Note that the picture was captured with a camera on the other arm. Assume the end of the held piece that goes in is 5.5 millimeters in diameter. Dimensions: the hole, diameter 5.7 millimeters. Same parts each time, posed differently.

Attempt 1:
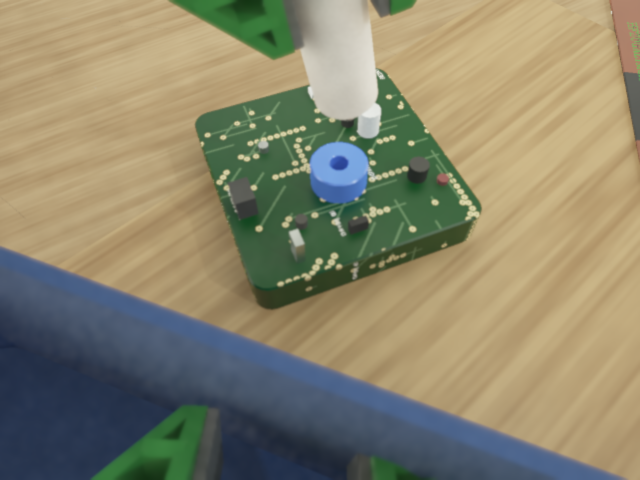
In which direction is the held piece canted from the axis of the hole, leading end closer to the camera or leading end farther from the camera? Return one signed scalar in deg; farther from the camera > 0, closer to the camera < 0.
6

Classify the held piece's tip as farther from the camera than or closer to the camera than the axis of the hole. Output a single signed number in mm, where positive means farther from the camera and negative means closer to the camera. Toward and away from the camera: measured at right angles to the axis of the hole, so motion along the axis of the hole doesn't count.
-5.8

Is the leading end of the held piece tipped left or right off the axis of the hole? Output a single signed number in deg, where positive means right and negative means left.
9
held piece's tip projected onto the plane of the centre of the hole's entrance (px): [346, 178]
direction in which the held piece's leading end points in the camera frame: [0.18, 0.45, 0.88]
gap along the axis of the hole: 23.8 mm

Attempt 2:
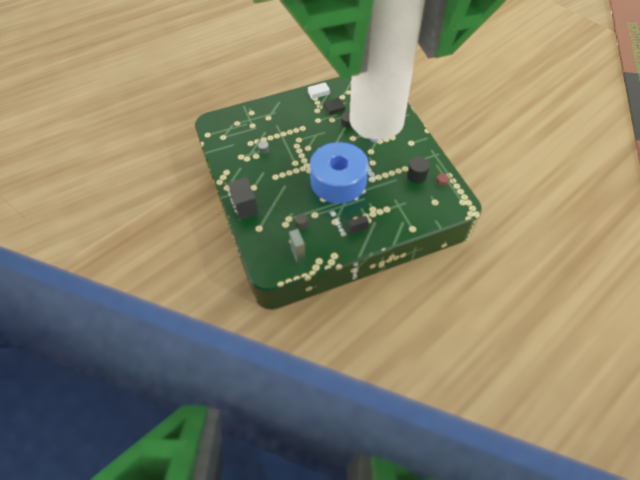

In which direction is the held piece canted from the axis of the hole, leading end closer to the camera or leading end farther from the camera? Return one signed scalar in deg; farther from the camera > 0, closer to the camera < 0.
0

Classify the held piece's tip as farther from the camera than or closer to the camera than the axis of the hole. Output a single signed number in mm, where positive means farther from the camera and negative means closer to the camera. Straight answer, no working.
5.3

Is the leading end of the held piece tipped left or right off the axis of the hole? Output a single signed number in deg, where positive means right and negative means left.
0
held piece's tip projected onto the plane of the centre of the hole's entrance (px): [373, 151]
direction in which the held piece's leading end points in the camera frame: [0.02, 0.55, 0.84]
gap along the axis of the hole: 5.3 mm

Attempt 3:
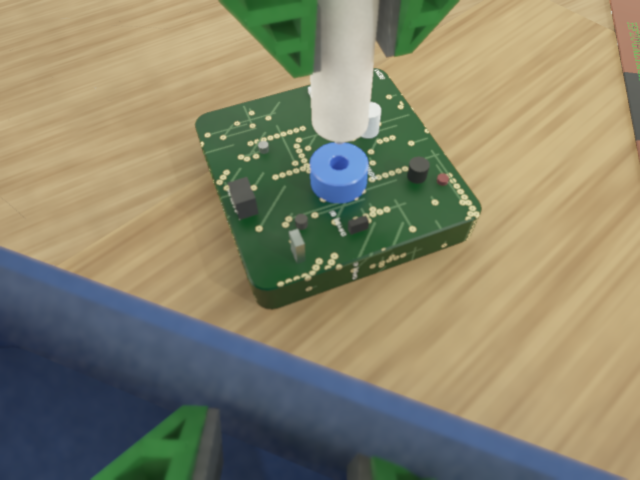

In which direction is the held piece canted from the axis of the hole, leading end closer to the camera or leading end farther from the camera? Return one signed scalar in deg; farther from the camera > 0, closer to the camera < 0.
0

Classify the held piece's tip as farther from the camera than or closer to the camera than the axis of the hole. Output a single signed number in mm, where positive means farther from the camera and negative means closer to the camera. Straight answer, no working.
0.0

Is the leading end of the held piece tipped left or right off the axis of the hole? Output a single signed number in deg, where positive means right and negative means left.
0
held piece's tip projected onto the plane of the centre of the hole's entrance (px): [339, 162]
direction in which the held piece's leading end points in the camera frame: [0.02, 0.55, 0.84]
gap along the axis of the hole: 9.0 mm

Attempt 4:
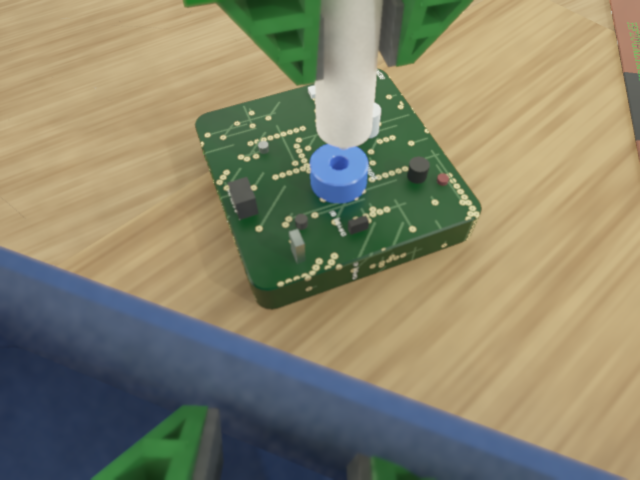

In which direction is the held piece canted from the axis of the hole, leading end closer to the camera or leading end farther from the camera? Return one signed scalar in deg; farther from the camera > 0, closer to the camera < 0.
0

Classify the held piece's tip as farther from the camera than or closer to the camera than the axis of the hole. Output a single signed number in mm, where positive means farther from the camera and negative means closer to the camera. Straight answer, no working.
0.3

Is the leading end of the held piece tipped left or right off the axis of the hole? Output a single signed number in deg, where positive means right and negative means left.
1
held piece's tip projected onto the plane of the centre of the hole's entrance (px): [343, 161]
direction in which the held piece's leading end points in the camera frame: [0.03, 0.54, 0.84]
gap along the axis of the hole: 6.6 mm

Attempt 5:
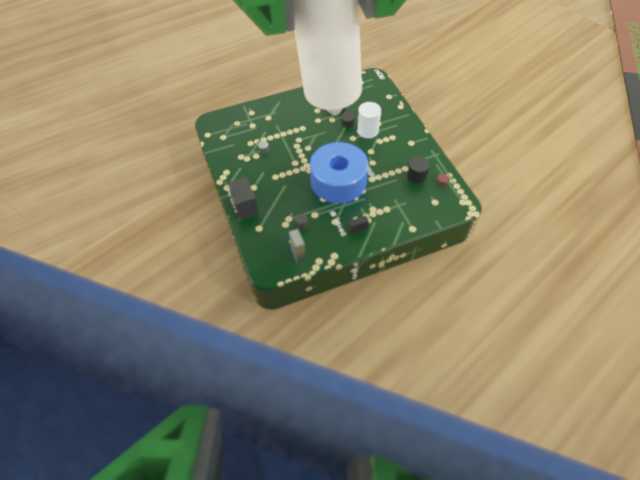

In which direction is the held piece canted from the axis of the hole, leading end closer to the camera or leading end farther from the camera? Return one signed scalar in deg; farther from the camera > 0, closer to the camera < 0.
0

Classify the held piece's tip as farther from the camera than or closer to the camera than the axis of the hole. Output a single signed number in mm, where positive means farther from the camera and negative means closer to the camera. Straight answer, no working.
4.0

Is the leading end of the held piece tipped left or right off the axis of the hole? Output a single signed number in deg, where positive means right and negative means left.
5
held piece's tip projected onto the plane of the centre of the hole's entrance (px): [334, 152]
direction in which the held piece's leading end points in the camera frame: [0.10, 0.55, 0.83]
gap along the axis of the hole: 16.1 mm

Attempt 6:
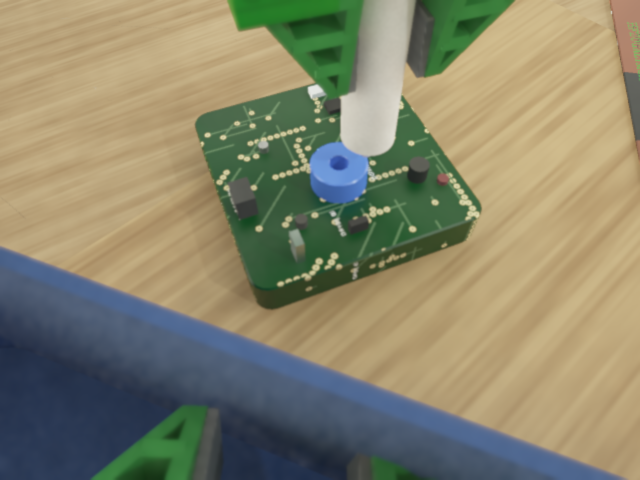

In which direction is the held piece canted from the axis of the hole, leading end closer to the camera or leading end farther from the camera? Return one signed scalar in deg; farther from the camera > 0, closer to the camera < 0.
0

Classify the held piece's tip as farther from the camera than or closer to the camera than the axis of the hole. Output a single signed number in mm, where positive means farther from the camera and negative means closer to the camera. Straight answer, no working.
1.6

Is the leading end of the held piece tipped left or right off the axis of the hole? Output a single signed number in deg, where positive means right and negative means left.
0
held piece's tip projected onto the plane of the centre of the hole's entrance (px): [365, 159]
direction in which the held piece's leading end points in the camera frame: [0.02, 0.55, 0.84]
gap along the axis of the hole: 2.6 mm

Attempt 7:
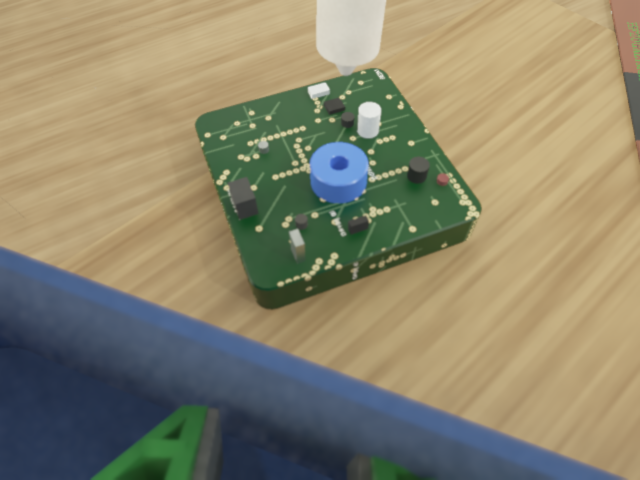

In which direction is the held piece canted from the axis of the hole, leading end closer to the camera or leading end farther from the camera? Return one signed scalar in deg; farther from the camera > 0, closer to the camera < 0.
-1

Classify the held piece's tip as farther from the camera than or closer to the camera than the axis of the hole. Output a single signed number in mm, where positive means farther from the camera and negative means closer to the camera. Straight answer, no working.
3.7

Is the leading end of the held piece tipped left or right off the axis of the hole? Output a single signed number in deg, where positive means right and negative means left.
-2
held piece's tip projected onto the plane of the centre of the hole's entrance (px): [342, 153]
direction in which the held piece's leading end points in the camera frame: [-0.02, 0.55, 0.83]
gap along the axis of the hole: 29.2 mm

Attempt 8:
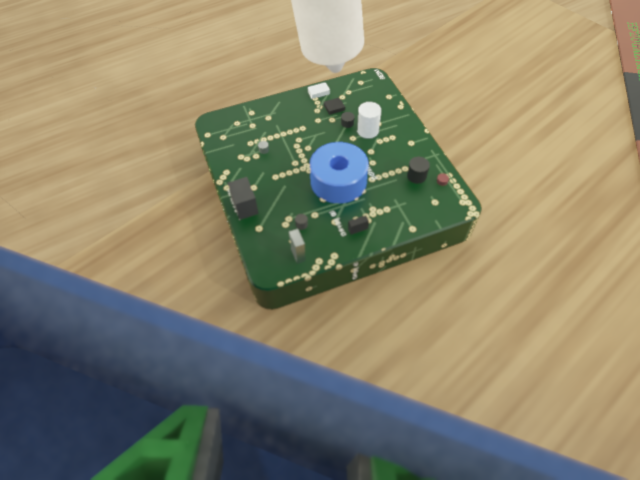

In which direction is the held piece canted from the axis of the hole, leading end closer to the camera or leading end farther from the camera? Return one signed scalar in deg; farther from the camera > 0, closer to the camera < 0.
2

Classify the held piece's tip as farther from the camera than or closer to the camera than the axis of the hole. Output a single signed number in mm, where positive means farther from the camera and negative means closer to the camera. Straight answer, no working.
3.7

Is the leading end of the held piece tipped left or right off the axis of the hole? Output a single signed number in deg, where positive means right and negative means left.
7
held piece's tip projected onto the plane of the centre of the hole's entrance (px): [334, 153]
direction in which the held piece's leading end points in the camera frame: [0.14, 0.52, 0.84]
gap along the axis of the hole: 29.9 mm
